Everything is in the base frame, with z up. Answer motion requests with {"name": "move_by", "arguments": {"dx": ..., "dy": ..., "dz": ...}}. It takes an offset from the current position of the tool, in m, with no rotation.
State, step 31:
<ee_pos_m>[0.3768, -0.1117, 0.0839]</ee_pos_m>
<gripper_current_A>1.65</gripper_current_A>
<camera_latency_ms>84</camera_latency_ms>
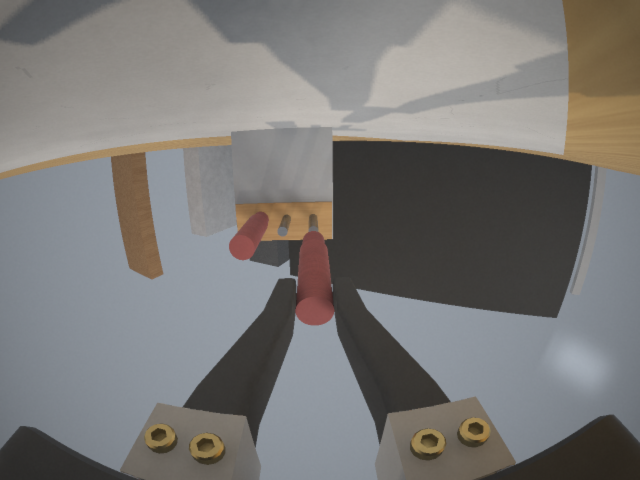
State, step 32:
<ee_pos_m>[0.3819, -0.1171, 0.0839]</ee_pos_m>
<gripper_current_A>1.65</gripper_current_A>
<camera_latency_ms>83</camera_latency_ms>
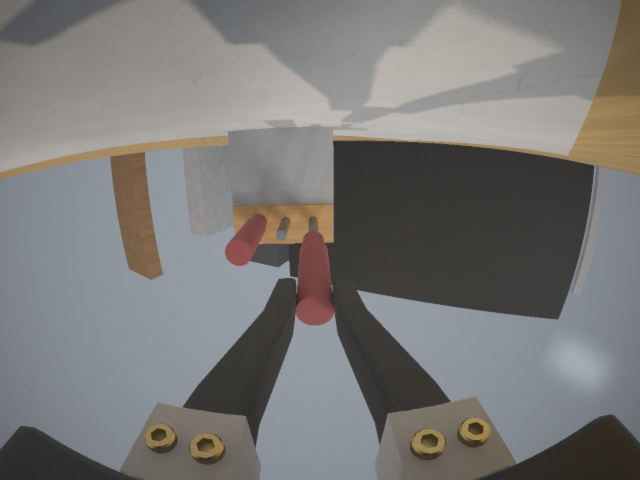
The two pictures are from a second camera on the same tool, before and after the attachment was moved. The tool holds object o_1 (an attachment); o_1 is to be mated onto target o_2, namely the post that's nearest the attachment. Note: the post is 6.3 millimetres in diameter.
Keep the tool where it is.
{"name": "move_by", "arguments": {"dx": 0.0000, "dy": 0.0000, "dz": 0.0000}}
